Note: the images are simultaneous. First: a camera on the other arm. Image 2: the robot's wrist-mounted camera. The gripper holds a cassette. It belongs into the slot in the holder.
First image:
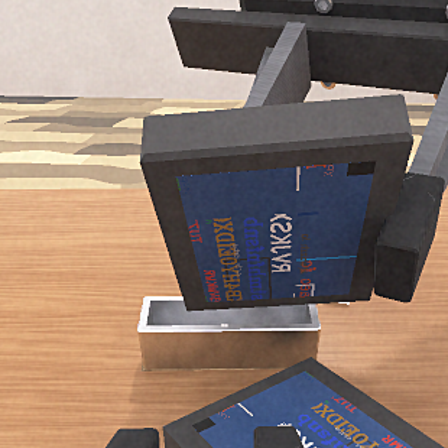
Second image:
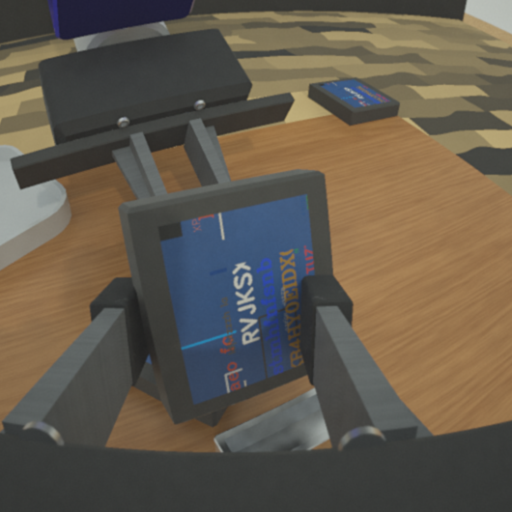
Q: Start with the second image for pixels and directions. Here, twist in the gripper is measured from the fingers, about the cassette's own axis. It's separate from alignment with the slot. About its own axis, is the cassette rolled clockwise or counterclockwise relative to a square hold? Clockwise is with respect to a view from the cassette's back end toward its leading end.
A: counterclockwise
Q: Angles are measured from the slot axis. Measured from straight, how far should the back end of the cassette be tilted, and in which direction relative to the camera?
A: 20°, toward the camera
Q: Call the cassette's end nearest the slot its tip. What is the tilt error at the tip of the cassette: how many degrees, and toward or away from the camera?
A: 20° toward the camera
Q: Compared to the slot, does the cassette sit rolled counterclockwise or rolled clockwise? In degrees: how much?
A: 1 deg clockwise
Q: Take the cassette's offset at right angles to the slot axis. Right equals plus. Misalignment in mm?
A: -16.4 mm
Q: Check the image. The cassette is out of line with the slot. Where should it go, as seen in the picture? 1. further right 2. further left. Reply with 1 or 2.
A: 1
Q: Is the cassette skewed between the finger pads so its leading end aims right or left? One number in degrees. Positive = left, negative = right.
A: -7
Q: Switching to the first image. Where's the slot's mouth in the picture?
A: [228, 311]
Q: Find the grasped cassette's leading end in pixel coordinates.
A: [276, 289]
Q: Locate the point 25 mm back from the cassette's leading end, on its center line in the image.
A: [274, 230]
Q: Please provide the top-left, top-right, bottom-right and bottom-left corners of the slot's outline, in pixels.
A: [150, 300], [307, 298], [312, 323], [146, 325]
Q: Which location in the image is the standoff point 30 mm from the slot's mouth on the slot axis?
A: [227, 223]
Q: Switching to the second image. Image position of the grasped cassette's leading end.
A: [253, 385]
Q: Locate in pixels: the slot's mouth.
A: [308, 418]
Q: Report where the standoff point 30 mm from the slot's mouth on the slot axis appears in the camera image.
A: [318, 356]
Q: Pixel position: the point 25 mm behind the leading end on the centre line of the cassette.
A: [241, 303]
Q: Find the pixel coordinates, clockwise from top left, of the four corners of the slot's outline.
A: [224, 439], [360, 369], [385, 395], [245, 473]
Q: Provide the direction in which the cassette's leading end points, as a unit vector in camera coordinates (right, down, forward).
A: [0.13, 0.97, 0.21]
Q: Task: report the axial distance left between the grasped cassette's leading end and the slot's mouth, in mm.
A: 15.1
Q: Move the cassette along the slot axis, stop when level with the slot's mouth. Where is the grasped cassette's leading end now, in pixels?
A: [253, 414]
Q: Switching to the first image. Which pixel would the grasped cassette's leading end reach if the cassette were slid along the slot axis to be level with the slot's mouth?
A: [273, 331]
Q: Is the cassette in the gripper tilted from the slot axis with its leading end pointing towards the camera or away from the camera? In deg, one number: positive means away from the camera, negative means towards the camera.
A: 21
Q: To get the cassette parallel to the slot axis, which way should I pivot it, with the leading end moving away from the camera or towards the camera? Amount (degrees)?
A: 21 deg towards
